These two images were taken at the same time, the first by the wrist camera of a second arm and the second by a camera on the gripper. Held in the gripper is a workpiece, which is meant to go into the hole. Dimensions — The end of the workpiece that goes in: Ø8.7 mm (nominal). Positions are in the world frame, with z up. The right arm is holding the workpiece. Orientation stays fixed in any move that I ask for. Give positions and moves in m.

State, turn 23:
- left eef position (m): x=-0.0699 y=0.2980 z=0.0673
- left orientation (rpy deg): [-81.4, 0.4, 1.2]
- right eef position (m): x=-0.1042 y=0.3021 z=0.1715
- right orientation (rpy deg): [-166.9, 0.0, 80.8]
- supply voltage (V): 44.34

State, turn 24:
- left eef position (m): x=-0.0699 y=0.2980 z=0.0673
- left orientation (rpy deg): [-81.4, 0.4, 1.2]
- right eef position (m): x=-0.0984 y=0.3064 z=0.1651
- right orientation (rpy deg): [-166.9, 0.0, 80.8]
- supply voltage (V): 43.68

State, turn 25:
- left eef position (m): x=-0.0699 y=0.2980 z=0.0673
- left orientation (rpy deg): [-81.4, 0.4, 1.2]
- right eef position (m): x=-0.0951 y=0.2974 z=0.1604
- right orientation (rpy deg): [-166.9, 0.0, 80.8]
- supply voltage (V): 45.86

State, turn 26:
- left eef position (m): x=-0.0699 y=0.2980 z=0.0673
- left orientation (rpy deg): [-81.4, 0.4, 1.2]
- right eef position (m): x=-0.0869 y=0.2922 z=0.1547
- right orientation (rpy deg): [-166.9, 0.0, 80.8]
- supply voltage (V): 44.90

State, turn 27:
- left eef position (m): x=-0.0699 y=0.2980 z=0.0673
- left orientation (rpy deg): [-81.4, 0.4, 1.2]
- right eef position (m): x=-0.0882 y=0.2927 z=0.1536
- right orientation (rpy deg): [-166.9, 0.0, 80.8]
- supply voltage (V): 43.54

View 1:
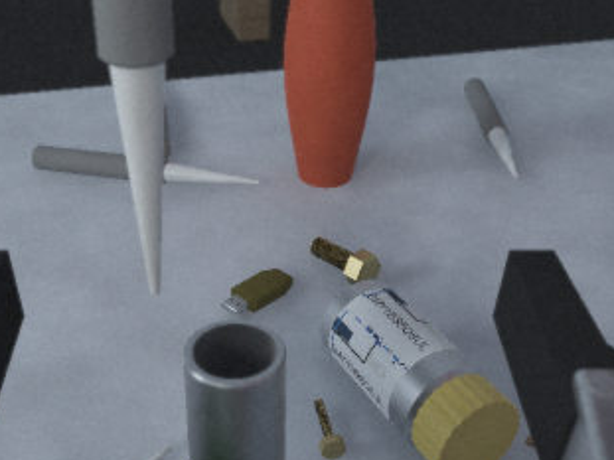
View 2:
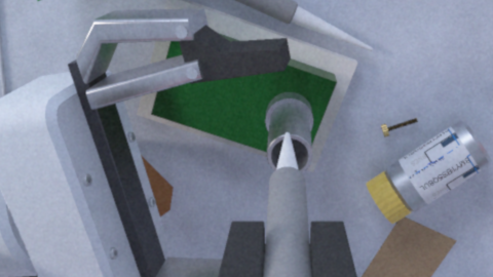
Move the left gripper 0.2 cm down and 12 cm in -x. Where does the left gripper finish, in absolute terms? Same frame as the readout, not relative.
x=-0.1899 y=0.2980 z=0.0653
